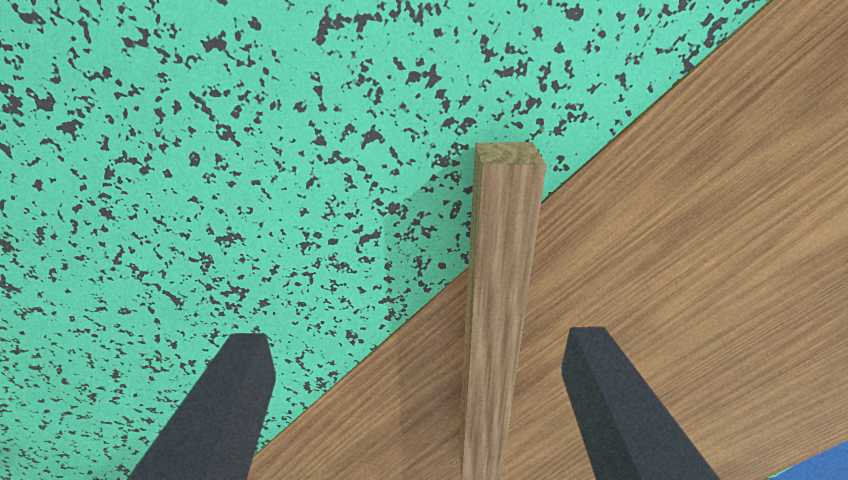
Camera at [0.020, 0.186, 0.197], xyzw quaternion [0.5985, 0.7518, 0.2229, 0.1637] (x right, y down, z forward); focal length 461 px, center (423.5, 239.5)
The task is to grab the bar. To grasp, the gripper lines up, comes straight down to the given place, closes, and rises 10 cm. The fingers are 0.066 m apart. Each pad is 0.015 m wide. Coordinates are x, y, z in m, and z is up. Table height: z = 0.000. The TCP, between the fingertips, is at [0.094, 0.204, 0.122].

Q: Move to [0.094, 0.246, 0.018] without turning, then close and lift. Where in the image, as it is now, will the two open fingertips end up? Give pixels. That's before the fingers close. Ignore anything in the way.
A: [434, 187] and [587, 185]

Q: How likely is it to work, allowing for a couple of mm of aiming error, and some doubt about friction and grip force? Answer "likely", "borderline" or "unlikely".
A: likely

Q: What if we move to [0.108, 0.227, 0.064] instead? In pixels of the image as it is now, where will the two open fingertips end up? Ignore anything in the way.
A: [377, 269] and [564, 266]

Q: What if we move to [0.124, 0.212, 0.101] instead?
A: [310, 374] and [531, 370]

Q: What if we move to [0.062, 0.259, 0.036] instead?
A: [492, 137] and [674, 135]

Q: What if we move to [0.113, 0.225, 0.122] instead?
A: [353, 418] and [614, 412]

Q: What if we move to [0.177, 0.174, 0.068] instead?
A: [219, 388] and [381, 384]

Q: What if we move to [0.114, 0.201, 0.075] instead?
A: [295, 289] and [494, 285]
